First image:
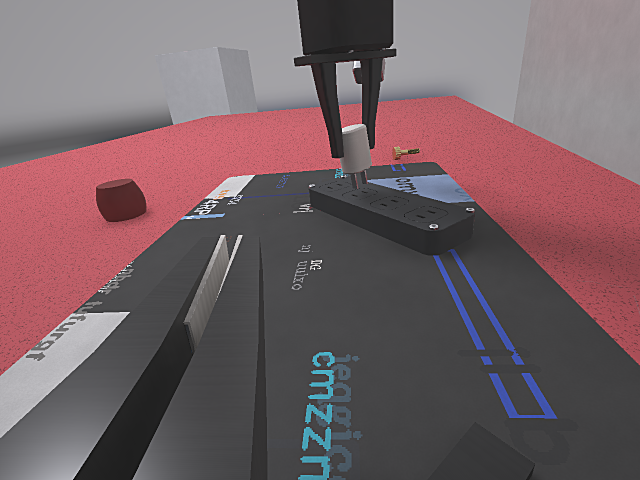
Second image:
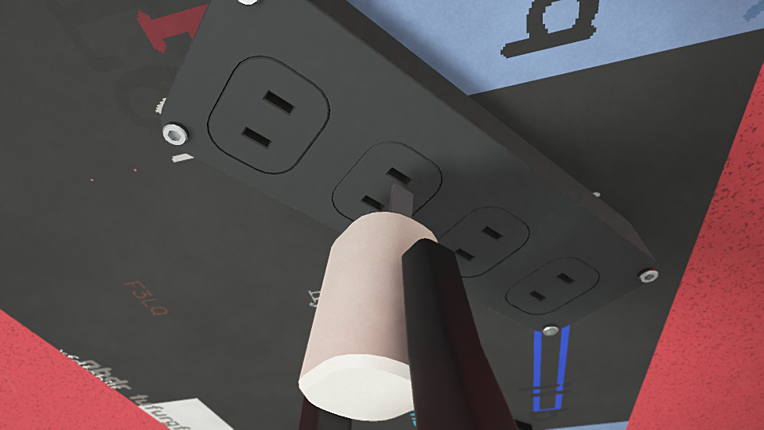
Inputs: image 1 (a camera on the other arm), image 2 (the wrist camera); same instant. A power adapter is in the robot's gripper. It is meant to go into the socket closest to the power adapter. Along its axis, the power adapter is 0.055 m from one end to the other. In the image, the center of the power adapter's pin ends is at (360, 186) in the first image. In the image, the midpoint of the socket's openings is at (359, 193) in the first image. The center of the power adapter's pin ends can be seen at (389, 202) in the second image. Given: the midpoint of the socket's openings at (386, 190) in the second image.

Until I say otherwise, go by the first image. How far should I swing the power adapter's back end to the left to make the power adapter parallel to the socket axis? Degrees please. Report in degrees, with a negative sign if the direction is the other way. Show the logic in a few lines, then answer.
Tip at (360, 186)
50 mm back along its center line: (350, 133)
If it were straight, that would be at (358, 132)
The difference has a component of 7.3 px to the left
At about 1.13 px/mm, that's 7.3 / 1.13 = 6.5 mm
Its back end leans asin(6.5 / 50) = 7° that way, so its tip points to the right
Answer: -7

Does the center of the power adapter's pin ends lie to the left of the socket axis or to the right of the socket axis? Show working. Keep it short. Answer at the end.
Tip at (360, 186), socket at (359, 193)
Gap along the axis ≈ 7.0 mm
Pushed straight in, it lands at (360, 193)
Its miss has a component of 1.1 px to the right
Scale that way ≈ 1.05 px/mm
Offset = 1.1 / 1.05 = 1.0 mm
Answer: Right

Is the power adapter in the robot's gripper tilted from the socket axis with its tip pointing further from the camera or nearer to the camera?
Further

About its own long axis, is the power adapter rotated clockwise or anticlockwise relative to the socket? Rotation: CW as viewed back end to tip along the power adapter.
Anticlockwise

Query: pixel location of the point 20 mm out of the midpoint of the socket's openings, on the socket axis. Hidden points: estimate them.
(358, 173)

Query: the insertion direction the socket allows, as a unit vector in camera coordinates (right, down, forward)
[0.09, 0.90, 0.44]

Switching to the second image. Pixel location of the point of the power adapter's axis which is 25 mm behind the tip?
(380, 272)

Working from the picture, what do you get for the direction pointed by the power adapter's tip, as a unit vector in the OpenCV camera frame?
[0.11, -0.70, 0.70]

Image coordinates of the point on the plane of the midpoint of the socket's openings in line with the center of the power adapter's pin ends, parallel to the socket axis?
(388, 187)

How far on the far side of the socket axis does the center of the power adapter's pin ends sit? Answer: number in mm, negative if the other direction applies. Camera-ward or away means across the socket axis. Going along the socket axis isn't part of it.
-1.4

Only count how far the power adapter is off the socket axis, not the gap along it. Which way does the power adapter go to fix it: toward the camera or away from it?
Away from the camera, 1.4 mm.
